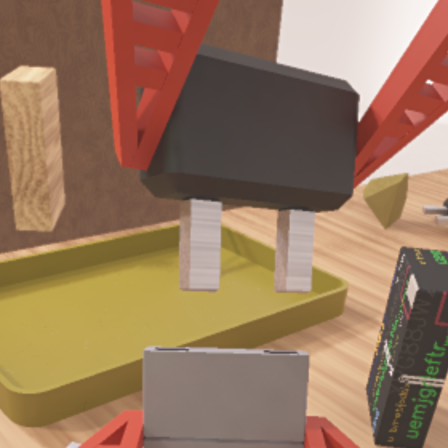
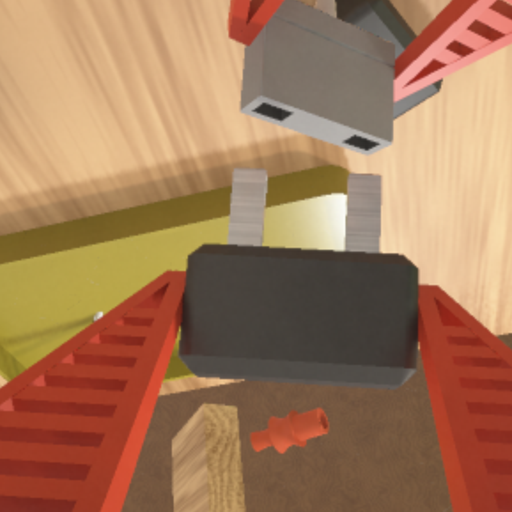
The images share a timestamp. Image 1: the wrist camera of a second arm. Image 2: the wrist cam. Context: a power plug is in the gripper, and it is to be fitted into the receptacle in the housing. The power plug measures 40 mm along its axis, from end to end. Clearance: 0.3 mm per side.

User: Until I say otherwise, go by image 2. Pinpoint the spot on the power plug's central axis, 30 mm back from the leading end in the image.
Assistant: (298, 326)
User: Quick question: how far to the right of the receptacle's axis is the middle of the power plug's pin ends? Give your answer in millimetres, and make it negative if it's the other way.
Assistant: -1.7
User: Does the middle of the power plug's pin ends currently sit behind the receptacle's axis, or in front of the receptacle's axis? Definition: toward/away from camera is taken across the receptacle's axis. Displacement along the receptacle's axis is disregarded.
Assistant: in front
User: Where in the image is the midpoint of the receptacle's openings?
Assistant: (318, 128)
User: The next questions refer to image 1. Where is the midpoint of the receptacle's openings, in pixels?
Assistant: (226, 350)
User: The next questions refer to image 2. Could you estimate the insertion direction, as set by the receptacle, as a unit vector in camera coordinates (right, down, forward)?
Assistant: [0.06, -0.97, 0.24]
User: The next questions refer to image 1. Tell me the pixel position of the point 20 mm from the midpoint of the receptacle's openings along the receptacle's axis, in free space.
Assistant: (229, 248)
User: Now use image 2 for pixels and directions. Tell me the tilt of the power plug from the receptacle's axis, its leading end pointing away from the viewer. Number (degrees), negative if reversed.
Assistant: 0
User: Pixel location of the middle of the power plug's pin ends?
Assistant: (307, 173)
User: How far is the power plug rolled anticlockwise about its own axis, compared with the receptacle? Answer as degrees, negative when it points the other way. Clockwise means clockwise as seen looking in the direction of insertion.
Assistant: 33
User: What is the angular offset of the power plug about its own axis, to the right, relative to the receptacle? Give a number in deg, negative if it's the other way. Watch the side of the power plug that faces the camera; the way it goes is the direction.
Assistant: -33
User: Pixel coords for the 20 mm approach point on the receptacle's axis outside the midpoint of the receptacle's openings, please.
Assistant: (313, 221)
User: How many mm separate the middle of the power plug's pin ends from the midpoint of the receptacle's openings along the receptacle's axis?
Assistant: 11.7 mm
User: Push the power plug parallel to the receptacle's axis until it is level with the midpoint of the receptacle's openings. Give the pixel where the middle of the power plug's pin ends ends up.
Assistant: (310, 118)
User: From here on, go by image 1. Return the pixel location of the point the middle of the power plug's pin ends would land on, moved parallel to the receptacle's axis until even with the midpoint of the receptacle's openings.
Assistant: (245, 352)
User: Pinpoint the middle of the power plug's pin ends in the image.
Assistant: (247, 292)
